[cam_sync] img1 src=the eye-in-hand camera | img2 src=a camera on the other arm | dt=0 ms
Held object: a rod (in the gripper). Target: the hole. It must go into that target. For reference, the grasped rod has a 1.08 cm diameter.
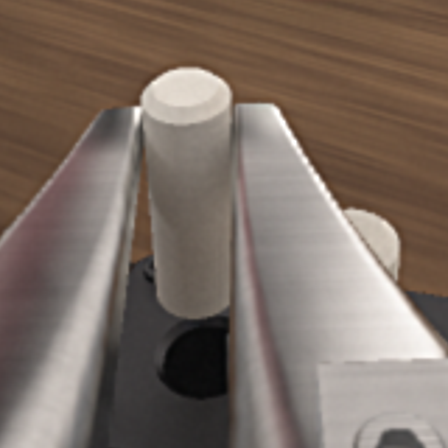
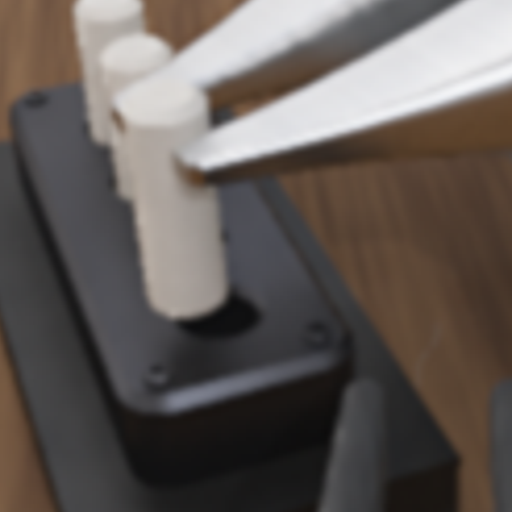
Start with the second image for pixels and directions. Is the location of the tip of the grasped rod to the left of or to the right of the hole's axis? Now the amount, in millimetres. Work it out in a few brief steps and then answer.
Bottom at x=189, y=300, hole at x=220, y=311
Gap along the axis ≈ 5.1 mm
Pushed straight in, it lands at x=192, y=328
Its miss has a component of 29.8 px left
Scale that way ≈ 7.06 px/mm
Offset = 29.8 / 7.06 = 4.2 mm
So: 4.2 mm left
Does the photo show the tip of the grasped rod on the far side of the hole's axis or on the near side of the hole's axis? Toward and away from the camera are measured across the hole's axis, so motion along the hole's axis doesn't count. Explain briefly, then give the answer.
The second image: bottom at x=189, y=300, hole at x=220, y=311
The first image: bottom at x=197, y=294, hole at x=205, y=355
Let g be the gap along the axis, d the offset away from the second image's camera, and s the offset to the right in the second image
s ≈ -4.2 mm
In the second image it looks 2.0 mm out along the axis: 0.79 g + 0.61 d + 0.01 s = 2.0
In the first image it looks 7.4 mm out along the axis: 0.65 g - 0.42 d - 0.63 s = 7.4
Solving: g = 5.2 mm, d = -3.3 mm
So: Near side
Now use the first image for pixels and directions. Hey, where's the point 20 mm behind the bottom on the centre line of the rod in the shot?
x=190, y=174
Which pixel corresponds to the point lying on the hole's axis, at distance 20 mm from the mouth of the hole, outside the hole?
x=196, y=237
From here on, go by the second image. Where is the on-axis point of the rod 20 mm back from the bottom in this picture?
x=173, y=180
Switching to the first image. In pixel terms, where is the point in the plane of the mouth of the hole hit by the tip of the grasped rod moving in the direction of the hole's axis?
x=200, y=322
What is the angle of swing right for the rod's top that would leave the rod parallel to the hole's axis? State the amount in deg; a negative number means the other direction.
-1
